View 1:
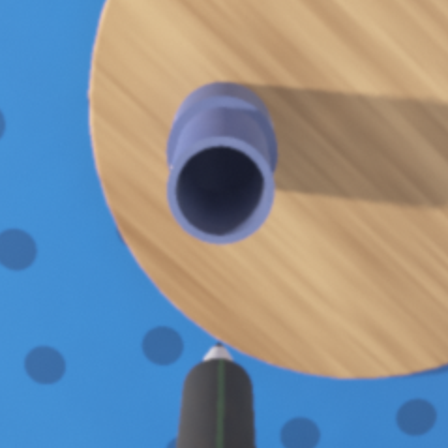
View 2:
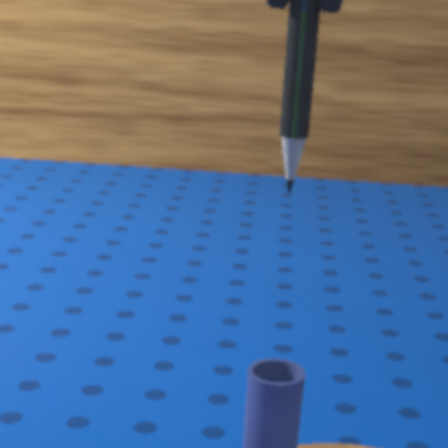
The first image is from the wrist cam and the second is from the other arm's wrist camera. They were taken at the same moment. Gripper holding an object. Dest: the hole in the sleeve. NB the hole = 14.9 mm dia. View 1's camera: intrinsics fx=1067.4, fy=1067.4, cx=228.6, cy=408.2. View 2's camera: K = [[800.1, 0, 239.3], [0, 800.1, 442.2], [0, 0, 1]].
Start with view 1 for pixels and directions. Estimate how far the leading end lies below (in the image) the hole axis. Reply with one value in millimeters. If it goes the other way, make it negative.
+7
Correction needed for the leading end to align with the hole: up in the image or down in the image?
Up
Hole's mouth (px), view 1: [220, 191]
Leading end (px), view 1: [219, 345]
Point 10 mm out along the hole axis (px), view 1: [220, 204]
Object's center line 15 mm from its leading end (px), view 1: [217, 393]
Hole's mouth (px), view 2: [276, 371]
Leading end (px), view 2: [289, 192]
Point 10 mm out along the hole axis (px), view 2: [279, 342]
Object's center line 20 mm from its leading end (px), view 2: [295, 112]
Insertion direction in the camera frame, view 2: [-0.05, 0.84, 0.54]
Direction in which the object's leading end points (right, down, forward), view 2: [-0.05, 0.84, 0.54]
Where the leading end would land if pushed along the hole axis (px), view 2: [273, 380]
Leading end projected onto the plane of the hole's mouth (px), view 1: [222, 230]
